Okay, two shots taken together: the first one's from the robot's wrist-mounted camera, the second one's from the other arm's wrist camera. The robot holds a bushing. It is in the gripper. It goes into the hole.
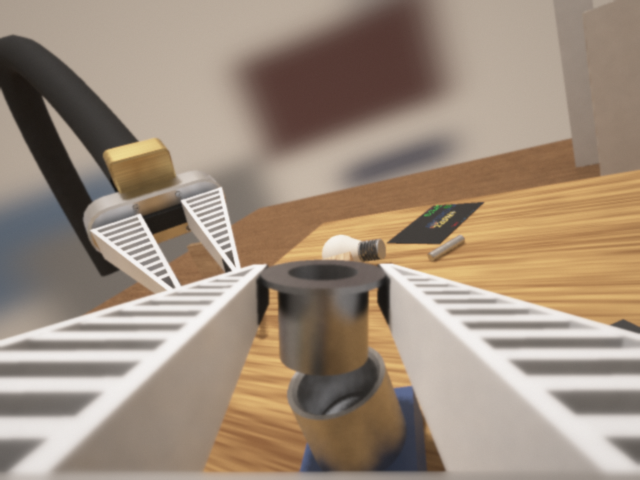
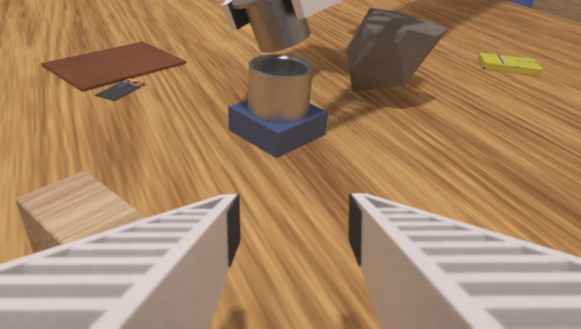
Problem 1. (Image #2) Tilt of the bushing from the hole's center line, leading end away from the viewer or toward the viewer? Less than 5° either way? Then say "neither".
neither
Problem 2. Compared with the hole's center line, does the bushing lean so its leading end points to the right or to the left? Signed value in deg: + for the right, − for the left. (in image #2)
22
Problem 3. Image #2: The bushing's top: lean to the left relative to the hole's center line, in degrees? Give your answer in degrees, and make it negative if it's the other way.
22
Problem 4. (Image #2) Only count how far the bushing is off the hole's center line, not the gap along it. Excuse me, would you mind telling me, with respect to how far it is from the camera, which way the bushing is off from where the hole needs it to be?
Too far from the camera
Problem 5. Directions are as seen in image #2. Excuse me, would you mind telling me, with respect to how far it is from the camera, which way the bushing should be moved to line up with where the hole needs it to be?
Nearer the camera
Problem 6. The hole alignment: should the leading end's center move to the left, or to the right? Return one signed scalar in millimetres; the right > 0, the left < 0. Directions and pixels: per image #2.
-1.3
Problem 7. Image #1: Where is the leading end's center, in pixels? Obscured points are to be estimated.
(323, 353)
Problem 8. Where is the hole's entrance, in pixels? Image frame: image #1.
(335, 377)
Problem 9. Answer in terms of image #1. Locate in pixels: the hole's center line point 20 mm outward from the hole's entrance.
(315, 329)
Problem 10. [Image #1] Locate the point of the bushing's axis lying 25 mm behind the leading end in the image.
(323, 278)
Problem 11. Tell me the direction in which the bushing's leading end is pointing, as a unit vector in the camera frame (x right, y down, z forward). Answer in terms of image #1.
[0.01, 0.99, 0.14]
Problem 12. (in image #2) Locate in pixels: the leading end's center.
(284, 41)
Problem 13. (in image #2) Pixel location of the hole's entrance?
(281, 65)
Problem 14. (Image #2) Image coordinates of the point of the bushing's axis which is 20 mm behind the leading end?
(272, 4)
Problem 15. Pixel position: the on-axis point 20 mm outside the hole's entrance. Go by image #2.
(283, 28)
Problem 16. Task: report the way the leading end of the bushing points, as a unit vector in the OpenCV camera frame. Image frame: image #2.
[0.31, 0.81, 0.50]
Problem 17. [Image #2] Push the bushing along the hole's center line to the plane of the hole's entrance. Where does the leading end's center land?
(283, 63)
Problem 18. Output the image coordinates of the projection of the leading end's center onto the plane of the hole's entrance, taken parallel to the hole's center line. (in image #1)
(336, 382)
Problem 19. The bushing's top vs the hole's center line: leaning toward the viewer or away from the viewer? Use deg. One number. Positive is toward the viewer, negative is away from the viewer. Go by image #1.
-6
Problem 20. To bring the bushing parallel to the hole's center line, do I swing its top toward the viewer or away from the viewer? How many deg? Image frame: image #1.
toward, 6°
